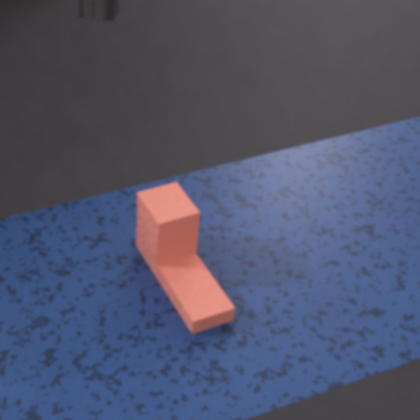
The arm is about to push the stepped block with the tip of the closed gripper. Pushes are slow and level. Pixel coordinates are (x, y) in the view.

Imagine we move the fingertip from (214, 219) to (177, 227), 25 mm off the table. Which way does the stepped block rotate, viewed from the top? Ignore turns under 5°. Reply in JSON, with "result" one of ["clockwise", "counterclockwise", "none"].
{"result": "counterclockwise"}
